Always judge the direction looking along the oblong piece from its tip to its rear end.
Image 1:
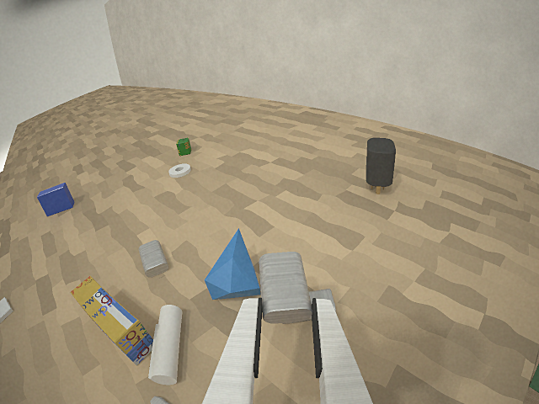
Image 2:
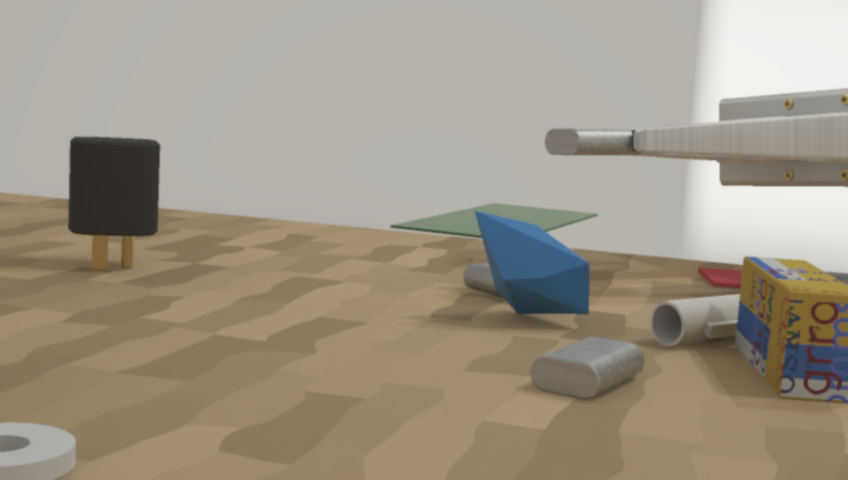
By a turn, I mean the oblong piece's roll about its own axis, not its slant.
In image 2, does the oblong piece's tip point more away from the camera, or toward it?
toward
